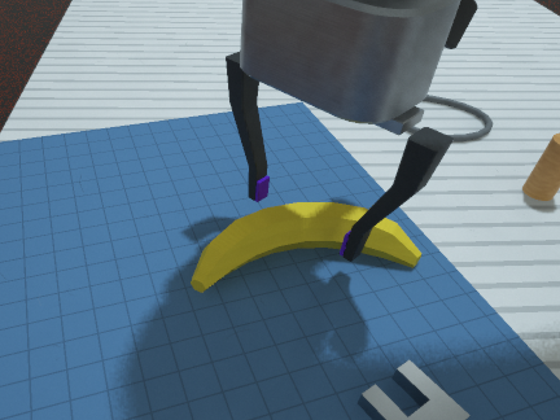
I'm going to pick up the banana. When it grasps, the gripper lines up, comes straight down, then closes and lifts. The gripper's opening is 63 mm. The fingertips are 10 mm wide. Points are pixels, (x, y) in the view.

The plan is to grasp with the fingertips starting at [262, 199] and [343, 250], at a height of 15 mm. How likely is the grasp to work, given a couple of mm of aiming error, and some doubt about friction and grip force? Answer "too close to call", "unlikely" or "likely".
unlikely
